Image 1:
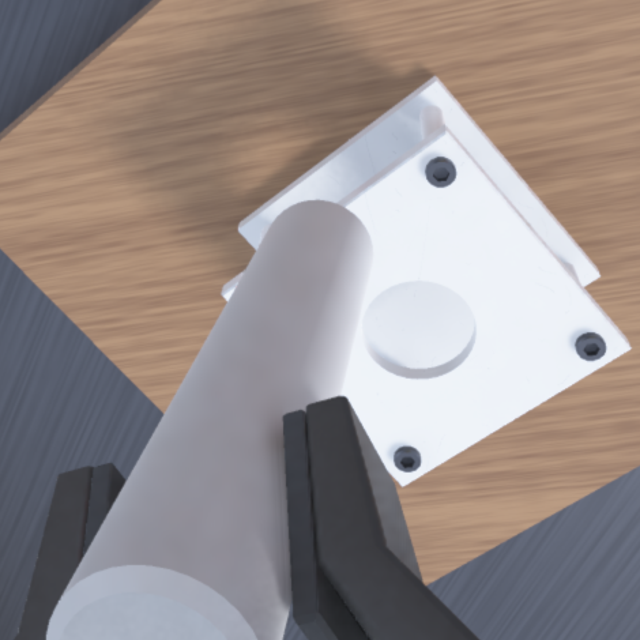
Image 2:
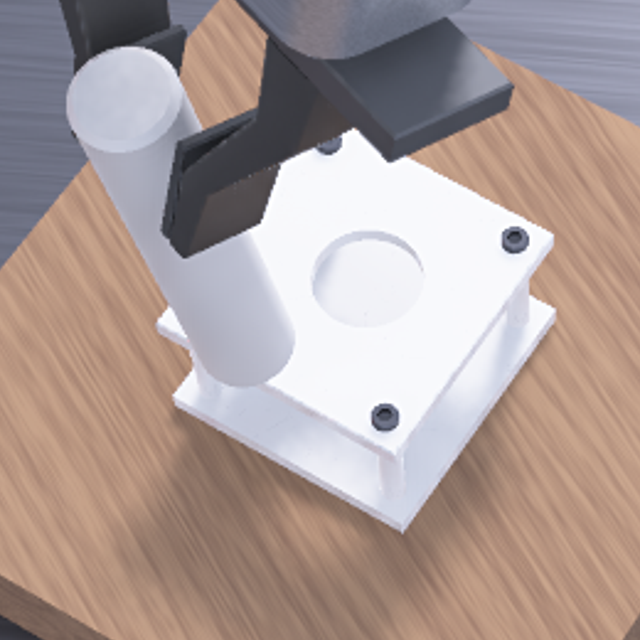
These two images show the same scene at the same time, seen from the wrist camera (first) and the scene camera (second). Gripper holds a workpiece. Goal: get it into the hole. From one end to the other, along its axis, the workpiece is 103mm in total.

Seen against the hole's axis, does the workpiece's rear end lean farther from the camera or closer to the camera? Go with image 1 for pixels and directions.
Closer

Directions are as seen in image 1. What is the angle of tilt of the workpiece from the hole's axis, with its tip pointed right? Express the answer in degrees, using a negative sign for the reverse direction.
5

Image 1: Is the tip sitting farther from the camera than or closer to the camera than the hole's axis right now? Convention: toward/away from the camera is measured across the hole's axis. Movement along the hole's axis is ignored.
Closer

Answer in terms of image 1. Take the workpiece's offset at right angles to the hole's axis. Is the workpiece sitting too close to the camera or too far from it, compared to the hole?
Too close

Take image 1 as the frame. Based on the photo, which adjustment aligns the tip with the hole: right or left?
Right
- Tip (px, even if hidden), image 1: [319, 249]
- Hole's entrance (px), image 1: [418, 331]
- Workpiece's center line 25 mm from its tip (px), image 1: [297, 305]
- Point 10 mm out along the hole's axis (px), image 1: [420, 359]
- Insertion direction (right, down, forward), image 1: [0.12, -0.36, 0.92]
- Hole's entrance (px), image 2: [367, 278]
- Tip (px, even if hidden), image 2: [247, 343]
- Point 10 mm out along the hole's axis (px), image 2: [364, 251]
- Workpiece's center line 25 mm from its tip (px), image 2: [220, 290]
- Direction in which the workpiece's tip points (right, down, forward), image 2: [0.10, 0.36, 0.93]
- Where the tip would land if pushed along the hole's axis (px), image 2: [257, 396]
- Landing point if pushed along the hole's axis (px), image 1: [324, 200]
